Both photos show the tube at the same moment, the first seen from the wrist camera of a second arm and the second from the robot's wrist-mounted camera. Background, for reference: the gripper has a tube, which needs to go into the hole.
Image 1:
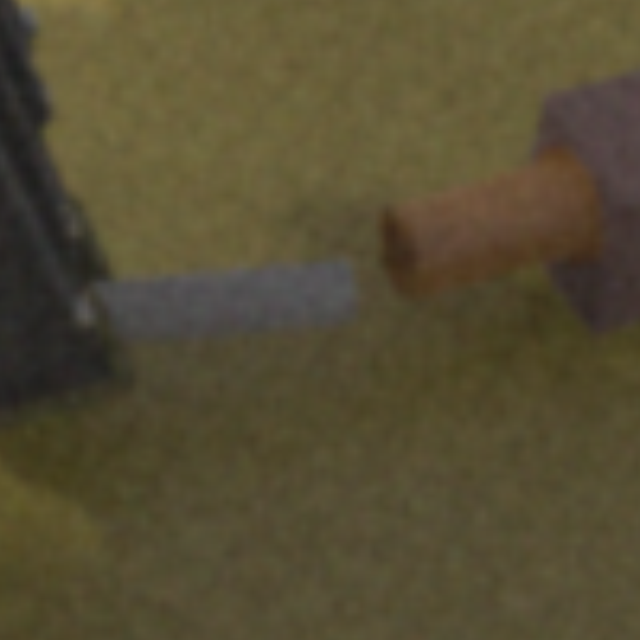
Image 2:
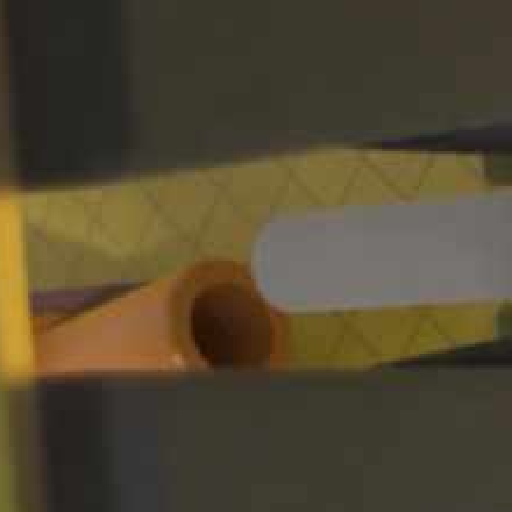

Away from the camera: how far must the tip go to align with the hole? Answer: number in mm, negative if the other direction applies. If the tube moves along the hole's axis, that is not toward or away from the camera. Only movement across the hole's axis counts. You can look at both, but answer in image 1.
+2
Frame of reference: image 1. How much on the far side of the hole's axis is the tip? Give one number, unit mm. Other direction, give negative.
-2
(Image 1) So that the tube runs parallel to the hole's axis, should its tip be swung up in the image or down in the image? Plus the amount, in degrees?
up, 11°
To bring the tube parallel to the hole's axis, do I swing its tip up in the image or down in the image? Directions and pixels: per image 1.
up
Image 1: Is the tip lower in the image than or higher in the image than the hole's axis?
lower
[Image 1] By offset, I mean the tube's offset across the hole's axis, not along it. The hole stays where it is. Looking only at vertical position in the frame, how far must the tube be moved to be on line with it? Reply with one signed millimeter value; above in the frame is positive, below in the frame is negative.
+3 mm
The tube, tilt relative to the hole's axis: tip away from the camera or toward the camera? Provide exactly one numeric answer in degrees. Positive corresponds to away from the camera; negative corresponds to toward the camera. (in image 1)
-7
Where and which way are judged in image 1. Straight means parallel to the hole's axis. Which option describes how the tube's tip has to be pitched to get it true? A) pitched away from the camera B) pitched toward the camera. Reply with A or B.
A
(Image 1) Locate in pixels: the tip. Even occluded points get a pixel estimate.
[347, 291]
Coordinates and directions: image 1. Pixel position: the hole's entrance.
[397, 254]
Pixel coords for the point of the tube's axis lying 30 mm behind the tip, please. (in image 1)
[144, 310]
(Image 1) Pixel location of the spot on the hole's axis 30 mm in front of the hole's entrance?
[210, 307]
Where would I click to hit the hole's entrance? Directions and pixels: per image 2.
[232, 329]
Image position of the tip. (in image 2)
[292, 263]
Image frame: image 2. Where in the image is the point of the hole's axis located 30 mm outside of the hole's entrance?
[445, 241]
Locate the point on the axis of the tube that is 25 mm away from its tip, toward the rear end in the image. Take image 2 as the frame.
[485, 247]
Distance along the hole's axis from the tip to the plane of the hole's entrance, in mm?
10 mm
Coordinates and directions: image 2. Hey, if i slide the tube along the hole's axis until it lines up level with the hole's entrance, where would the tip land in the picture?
[227, 291]
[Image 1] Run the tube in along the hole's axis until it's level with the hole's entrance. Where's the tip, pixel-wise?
[409, 274]
